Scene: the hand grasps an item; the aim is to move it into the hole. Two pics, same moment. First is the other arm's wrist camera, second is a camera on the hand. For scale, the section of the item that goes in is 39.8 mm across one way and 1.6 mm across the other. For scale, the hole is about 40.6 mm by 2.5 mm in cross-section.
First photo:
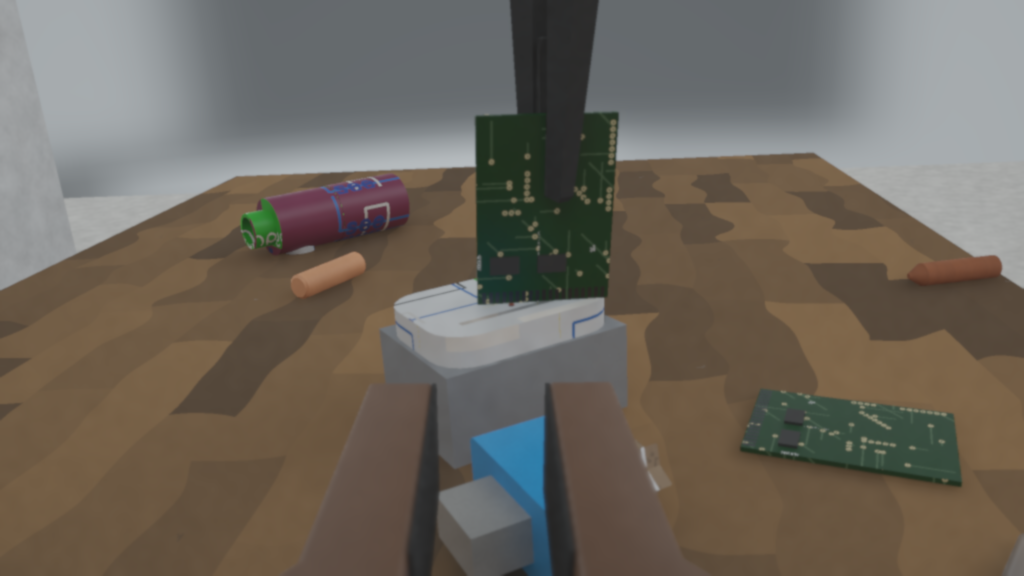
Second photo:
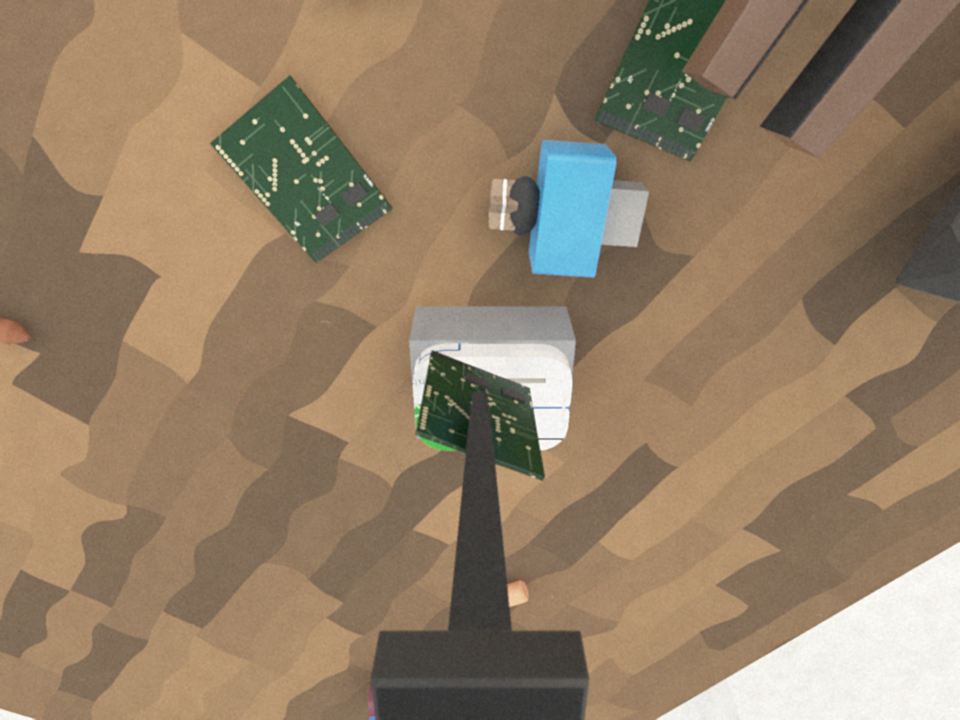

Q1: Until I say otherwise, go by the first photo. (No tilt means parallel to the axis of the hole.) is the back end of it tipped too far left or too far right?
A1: right

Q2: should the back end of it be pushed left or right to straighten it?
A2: left

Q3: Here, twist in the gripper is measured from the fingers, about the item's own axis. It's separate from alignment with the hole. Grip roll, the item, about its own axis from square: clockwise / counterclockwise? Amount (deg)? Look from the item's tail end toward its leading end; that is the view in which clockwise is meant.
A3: clockwise, 23 degrees

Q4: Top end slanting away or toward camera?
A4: toward

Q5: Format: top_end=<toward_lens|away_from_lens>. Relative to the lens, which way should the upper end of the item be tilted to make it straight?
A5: top_end=away_from_lens

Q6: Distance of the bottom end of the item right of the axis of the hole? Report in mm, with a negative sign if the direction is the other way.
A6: 7.6

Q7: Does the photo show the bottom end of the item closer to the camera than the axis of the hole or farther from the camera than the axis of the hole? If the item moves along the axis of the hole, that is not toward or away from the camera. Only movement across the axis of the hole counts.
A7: closer

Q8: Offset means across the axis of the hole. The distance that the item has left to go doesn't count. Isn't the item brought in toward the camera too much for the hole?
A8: Yes

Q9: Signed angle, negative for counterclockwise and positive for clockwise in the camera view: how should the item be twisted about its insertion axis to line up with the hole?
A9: -23°

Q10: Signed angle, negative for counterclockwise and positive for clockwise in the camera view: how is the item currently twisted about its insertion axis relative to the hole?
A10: 23°
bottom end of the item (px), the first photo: (542, 300)
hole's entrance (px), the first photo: (518, 308)
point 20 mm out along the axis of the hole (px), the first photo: (514, 246)
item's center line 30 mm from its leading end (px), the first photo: (545, 206)
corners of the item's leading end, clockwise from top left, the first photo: (477, 303), (605, 295), (607, 297), (478, 305)
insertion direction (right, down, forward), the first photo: [0.06, 0.94, 0.32]
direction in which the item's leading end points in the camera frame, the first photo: [-0.01, 0.91, 0.42]
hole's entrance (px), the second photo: (492, 380)
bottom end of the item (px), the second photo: (480, 370)
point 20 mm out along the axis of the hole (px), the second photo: (493, 412)
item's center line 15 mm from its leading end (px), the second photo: (480, 389)
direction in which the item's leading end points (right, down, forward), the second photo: [0.00, -0.42, 0.91]
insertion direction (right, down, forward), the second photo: [0.00, -0.53, 0.85]
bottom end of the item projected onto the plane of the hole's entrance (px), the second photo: (480, 365)
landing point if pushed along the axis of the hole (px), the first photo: (543, 311)

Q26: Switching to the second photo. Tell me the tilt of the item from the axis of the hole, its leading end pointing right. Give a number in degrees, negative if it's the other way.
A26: 0

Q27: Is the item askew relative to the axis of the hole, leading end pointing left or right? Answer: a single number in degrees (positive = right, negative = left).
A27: 0

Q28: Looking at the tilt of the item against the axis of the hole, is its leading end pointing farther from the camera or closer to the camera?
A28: farther

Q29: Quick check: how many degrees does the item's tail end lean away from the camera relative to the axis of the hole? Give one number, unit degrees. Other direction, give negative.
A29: -7
